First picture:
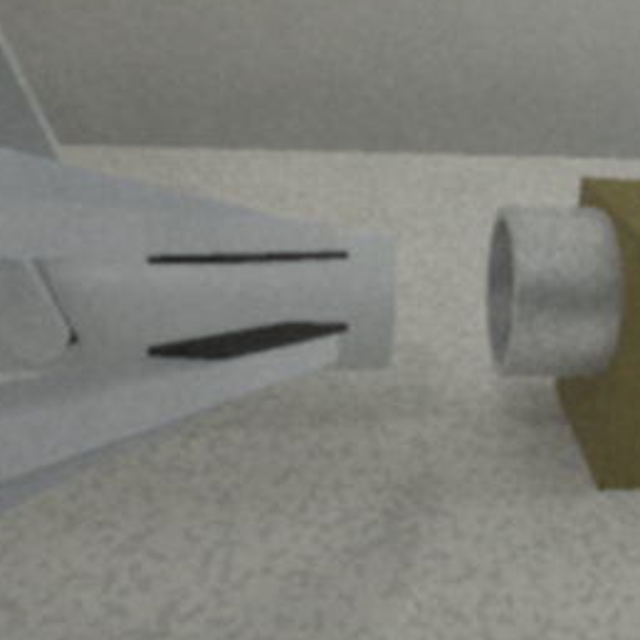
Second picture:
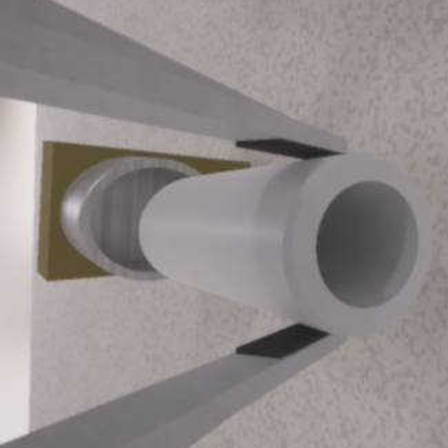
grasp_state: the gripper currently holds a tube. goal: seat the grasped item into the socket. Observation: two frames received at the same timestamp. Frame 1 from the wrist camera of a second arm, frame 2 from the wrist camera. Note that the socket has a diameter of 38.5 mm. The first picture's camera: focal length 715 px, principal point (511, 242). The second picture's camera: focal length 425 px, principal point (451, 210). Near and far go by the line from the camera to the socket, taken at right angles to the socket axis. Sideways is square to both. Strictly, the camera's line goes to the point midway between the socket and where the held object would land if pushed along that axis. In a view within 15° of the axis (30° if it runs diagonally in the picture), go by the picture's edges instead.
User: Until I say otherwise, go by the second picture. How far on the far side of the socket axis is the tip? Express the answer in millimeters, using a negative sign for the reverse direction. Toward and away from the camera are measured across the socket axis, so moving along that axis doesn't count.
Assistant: 3.4

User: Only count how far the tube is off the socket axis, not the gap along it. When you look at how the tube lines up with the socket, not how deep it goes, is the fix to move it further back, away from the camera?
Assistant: No

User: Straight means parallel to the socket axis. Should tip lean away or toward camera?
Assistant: toward

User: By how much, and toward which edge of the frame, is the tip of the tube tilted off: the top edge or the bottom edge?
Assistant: 4.3° toward the bottom edge

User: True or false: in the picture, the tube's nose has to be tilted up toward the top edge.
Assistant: True
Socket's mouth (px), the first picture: (499, 289)
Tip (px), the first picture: (386, 301)
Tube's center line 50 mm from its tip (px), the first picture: (172, 296)
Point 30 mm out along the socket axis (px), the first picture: (383, 288)
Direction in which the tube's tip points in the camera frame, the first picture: [0.95, 0.05, 0.30]
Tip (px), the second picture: (204, 230)
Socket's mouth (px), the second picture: (158, 220)
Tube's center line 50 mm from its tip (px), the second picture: (277, 236)
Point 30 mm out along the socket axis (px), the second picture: (192, 231)
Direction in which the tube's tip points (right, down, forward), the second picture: [-0.75, 0.00, 0.66]
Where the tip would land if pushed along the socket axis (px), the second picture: (170, 219)
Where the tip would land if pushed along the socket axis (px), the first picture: (498, 302)
